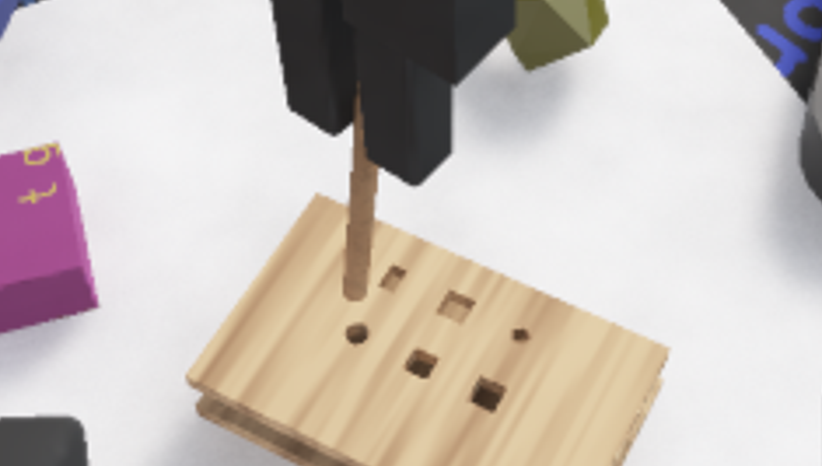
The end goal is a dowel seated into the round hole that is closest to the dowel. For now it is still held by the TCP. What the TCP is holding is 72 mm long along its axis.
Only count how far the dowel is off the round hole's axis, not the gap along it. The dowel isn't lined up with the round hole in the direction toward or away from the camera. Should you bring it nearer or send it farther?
Farther
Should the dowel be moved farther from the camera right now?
Yes
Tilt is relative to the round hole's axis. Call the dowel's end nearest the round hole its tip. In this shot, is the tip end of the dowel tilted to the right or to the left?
It's tilted to the left.
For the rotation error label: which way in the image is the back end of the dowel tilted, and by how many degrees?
Right, 6°
